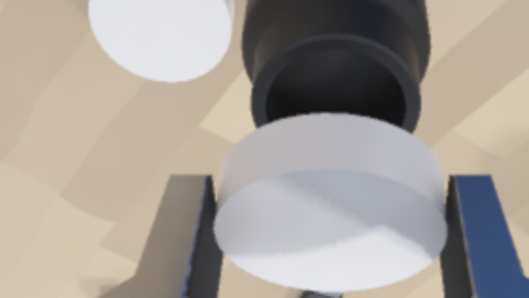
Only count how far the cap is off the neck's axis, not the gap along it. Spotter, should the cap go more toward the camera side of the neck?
Yes
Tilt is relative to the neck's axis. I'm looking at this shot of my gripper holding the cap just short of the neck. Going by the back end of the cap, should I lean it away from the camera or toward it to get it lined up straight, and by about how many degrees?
Toward the camera, 13°
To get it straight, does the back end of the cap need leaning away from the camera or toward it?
Toward the camera
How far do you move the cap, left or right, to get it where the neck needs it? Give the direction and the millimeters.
1 mm right
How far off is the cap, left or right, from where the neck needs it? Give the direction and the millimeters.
1 mm left
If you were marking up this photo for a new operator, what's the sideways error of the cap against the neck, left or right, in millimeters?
Left, 1 mm
